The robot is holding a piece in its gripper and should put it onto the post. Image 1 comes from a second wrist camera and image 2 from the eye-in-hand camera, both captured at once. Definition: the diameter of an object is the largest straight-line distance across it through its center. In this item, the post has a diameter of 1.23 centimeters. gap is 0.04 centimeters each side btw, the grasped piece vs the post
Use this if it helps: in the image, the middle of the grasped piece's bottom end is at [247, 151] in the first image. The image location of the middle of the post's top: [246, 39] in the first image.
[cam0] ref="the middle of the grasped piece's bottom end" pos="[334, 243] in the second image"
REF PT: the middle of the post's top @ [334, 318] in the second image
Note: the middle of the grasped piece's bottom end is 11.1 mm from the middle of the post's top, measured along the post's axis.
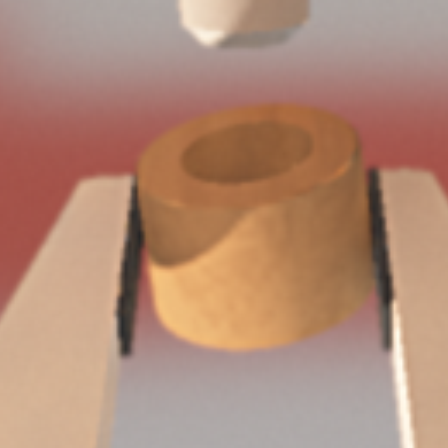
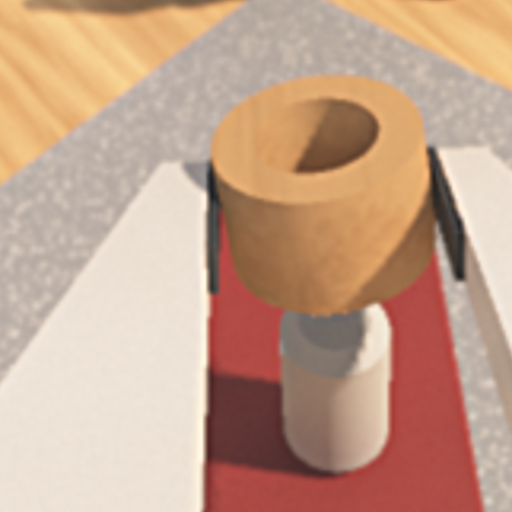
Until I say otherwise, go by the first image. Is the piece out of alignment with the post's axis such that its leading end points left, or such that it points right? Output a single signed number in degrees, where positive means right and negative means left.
-6.4

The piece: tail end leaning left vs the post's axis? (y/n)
no

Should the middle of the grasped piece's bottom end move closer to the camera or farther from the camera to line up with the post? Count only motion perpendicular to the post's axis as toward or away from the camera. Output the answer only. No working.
closer

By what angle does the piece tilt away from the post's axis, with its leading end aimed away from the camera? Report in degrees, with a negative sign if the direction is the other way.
-8.9

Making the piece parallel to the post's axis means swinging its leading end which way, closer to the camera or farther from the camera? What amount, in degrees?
8.9° farther

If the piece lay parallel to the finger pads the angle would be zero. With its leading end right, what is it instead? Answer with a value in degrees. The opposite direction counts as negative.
-6.2
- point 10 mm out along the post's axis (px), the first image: [248, 142]
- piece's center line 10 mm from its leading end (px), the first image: [261, 245]
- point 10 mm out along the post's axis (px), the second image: [333, 256]
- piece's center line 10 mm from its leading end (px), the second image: [321, 166]
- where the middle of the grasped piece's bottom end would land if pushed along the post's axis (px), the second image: [335, 312]
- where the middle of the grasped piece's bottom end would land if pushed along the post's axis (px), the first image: [244, 37]

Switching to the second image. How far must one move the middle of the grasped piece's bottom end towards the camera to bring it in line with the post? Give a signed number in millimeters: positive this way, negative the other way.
0.8
